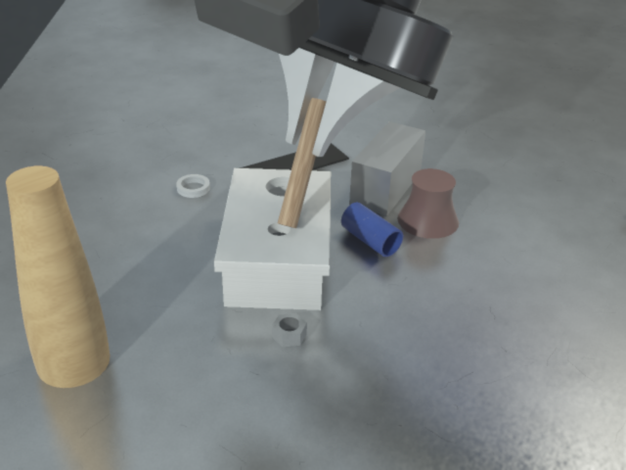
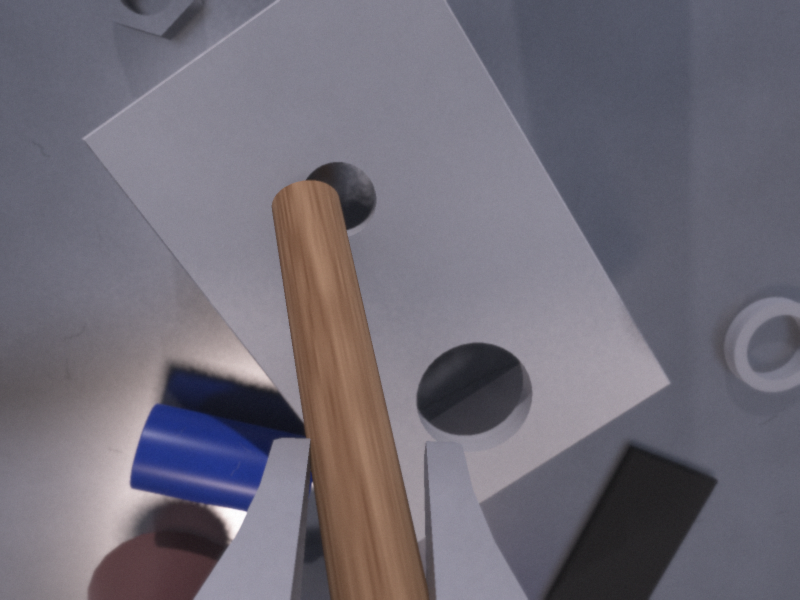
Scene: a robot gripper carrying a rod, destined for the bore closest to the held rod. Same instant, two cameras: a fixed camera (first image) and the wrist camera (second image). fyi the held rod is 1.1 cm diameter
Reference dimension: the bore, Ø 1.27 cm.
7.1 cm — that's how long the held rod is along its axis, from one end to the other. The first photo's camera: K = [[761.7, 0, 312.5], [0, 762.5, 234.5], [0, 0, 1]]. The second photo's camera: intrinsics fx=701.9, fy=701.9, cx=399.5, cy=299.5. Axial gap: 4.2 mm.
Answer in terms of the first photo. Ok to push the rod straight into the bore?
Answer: Not yet. Tilt the rod's tail end 15 degrees left and 38 degrees towards the camera, pivoting on its tip. Shift the rod 4.3 mm left and 3.0 mm away from the camera. Then guide it straight in.
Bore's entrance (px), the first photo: (279, 229)
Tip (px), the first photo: (286, 225)
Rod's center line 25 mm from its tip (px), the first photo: (298, 181)
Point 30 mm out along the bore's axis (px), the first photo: (278, 183)
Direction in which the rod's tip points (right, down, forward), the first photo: [-0.26, 0.97, -0.03]
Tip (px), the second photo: (306, 205)
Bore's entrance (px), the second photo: (338, 200)
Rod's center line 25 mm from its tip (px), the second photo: (330, 333)
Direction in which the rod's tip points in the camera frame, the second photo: [-0.21, -0.80, 0.56]
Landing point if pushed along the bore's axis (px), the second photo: (307, 201)
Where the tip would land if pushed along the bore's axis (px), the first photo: (286, 232)
